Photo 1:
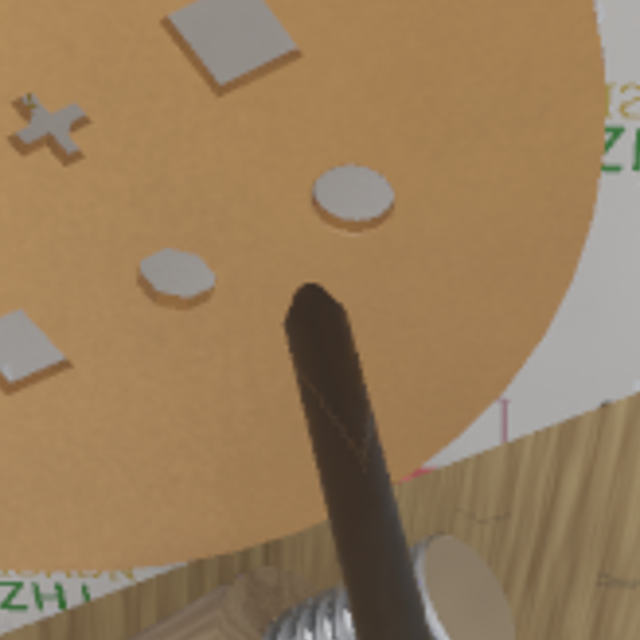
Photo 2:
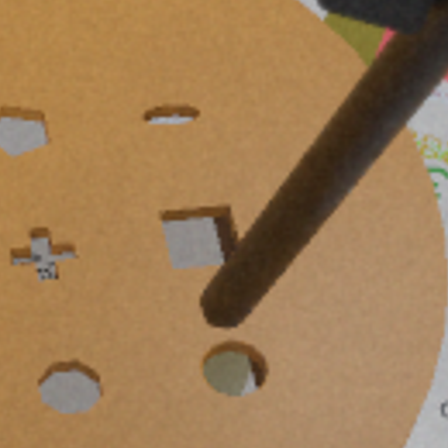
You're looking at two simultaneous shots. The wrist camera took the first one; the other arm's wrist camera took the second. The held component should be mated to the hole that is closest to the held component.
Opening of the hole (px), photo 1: (352, 201)
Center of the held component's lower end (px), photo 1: (308, 292)
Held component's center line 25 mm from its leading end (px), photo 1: (380, 581)
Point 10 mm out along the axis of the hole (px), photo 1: (343, 288)
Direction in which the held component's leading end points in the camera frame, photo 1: [-0.21, -0.77, 0.61]
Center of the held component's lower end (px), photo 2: (214, 317)
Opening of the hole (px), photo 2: (234, 368)
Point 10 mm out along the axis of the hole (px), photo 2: (249, 302)
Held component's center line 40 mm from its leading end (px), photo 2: (400, 79)
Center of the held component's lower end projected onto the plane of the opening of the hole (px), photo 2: (203, 373)
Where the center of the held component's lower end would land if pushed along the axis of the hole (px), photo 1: (318, 218)
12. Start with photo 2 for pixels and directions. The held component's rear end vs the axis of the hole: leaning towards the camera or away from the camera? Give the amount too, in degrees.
Towards, 10.4°
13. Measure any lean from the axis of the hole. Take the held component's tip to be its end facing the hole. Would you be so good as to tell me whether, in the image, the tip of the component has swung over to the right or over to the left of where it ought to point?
It has swung 13.4° over to the left.
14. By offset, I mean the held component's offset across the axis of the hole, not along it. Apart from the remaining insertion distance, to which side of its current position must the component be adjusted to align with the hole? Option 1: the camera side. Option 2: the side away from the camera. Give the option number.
2
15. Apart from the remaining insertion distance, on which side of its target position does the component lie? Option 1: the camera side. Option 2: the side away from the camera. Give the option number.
1
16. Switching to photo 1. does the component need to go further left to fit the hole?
no
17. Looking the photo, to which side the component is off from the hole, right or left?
Left
